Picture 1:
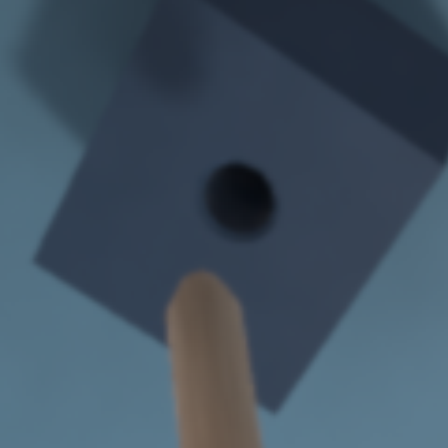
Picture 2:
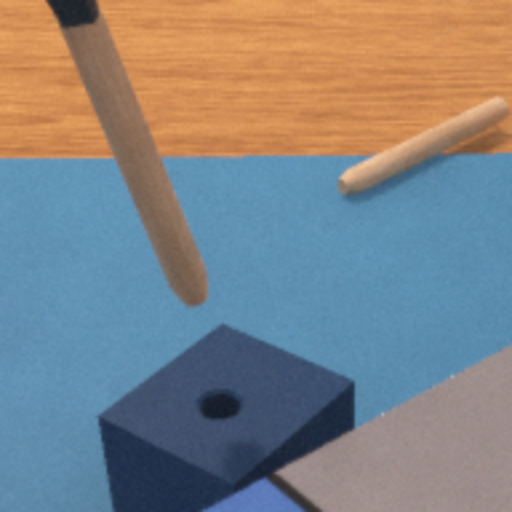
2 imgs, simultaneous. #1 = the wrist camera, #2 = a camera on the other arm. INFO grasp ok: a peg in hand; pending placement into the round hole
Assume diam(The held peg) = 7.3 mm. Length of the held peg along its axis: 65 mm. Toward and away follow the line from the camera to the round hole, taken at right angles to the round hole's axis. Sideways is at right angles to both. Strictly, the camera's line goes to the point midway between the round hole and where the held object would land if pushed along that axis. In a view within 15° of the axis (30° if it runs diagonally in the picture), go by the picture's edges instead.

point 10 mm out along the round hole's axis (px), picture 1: (214, 239)
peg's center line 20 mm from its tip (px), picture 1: (217, 418)
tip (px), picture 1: (200, 290)

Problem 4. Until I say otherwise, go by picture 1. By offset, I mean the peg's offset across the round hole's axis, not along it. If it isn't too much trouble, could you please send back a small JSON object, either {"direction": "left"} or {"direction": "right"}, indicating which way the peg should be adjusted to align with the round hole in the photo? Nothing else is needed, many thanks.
{"direction": "left"}
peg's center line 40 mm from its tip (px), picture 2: (107, 85)
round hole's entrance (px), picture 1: (237, 201)
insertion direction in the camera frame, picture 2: [0.04, 0.71, 0.70]
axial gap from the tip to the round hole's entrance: 24.3 mm
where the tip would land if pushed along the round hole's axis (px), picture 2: (206, 407)
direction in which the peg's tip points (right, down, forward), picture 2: [0.34, 0.78, 0.53]
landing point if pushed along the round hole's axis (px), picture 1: (258, 190)

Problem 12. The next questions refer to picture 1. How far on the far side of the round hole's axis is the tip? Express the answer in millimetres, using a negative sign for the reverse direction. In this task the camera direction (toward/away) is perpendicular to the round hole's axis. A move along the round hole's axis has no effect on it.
-2.4

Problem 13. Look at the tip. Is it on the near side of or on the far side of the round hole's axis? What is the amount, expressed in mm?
near side, 2.4 mm
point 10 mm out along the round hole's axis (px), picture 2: (216, 361)
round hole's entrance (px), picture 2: (219, 404)
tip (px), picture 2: (197, 301)

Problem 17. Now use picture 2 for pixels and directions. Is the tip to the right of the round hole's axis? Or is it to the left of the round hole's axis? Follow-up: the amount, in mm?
left, 2.7 mm

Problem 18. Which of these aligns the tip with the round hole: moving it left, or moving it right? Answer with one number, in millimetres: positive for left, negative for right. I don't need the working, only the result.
-2.7
